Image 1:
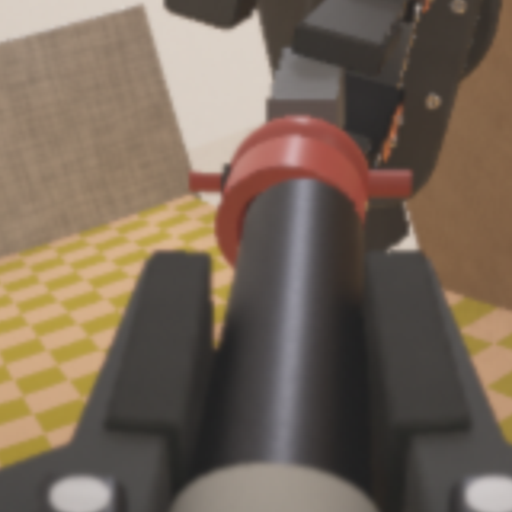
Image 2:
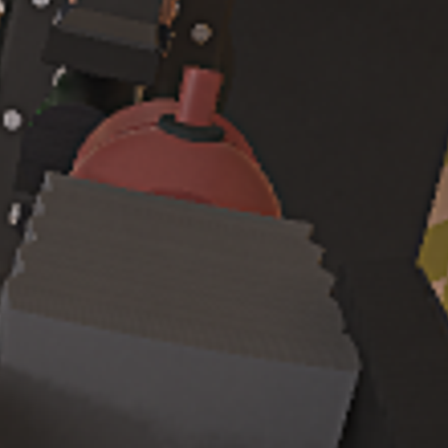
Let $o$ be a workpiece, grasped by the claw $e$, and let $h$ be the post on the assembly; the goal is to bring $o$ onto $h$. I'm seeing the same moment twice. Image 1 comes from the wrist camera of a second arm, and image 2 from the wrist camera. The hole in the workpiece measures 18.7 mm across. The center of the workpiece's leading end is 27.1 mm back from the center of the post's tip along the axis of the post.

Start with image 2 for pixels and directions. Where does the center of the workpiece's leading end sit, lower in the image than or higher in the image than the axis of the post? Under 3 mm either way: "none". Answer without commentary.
none
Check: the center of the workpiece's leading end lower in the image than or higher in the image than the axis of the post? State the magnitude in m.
0.0004 m higher
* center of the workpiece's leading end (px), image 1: x=288, y=232
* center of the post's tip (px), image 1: x=303, y=230
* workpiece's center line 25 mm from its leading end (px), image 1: x=299, y=178
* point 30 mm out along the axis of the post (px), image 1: x=309, y=153
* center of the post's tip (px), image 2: x=72, y=154
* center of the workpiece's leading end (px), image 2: x=165, y=190
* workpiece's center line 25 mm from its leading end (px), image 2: x=166, y=244
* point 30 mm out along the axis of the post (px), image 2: x=56, y=196
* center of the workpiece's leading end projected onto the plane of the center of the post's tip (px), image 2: x=165, y=152
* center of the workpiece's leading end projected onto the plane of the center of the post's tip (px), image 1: x=278, y=310
